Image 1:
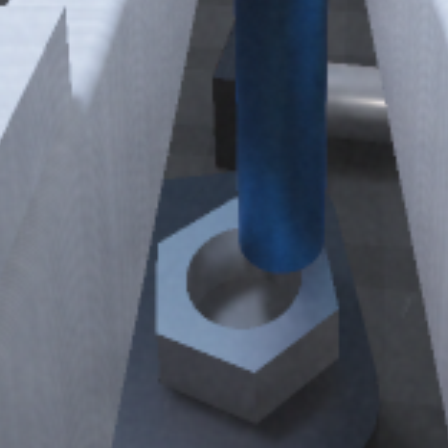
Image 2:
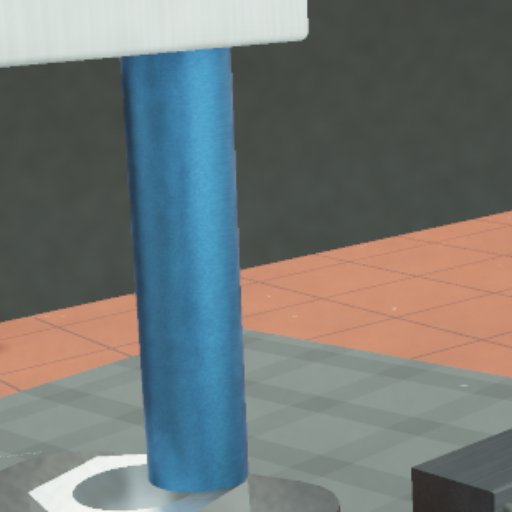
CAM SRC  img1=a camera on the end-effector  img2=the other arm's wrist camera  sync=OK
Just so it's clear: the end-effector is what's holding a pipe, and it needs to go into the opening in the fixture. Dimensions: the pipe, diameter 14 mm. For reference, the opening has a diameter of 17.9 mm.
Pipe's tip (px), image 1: (281, 237)
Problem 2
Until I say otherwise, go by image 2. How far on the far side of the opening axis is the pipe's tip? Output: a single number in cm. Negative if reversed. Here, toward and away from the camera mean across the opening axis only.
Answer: 0.0
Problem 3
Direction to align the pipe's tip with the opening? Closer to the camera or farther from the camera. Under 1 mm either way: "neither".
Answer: neither
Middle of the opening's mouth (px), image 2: (136, 486)
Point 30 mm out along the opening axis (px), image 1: (238, 113)
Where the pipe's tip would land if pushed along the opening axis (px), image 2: (198, 479)
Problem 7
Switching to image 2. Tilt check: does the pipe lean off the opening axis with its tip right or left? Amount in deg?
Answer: Left, 2°
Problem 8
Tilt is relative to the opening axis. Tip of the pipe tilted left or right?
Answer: Left
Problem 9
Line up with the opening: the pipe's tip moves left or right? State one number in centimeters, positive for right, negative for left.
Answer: -0.9
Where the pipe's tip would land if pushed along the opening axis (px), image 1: (281, 239)
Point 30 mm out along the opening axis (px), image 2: (111, 273)
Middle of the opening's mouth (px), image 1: (244, 274)
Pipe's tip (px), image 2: (198, 475)
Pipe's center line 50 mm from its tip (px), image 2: (178, 103)
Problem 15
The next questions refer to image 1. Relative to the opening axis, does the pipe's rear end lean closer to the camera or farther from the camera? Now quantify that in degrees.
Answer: Farther, 3°
